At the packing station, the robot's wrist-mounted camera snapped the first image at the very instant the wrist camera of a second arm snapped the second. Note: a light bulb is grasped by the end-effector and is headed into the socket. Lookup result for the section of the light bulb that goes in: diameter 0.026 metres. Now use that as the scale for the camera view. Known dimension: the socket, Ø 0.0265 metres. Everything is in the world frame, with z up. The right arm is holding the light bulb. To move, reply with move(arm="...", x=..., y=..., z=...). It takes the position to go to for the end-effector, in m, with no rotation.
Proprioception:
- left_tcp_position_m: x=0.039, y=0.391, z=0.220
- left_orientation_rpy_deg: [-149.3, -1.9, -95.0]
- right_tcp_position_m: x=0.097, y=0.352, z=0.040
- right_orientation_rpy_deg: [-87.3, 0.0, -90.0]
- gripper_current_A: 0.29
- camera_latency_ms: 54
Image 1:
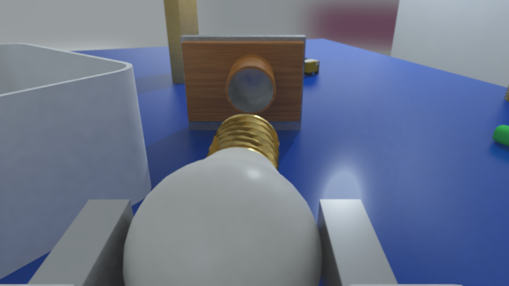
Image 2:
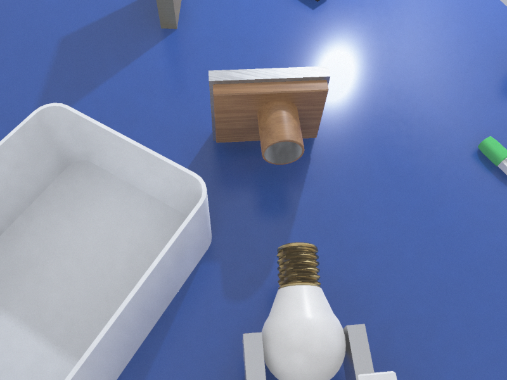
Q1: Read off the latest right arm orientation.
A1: [-87.3, 0.0, -90.0]
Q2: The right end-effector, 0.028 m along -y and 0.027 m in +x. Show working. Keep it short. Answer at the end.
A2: Now at x=0.097, y=0.352, z=0.040
Move by x=0.027, y=-0.028, z=0.000
x: 0.097 + 0.027 = 0.124
y: 0.352 - 0.028 = 0.324
z: 0.040 + 0.000 = 0.040
=> move(arm="right", x=0.124, y=0.324, z=0.040)
